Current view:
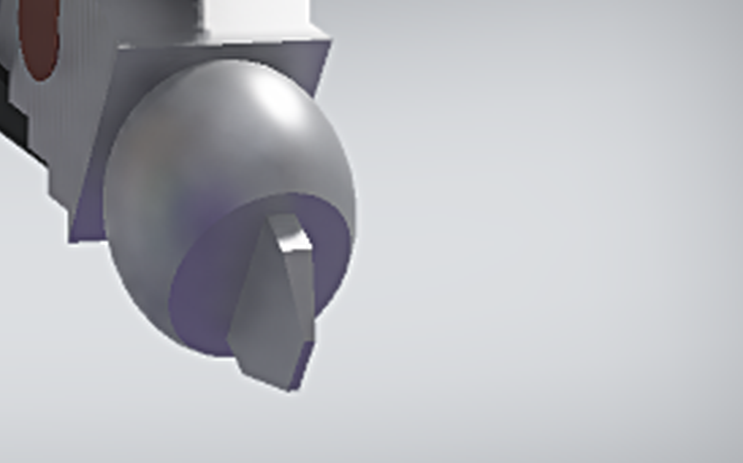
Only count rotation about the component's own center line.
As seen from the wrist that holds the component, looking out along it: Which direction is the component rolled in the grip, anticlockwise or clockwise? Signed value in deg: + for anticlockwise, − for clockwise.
-6.2
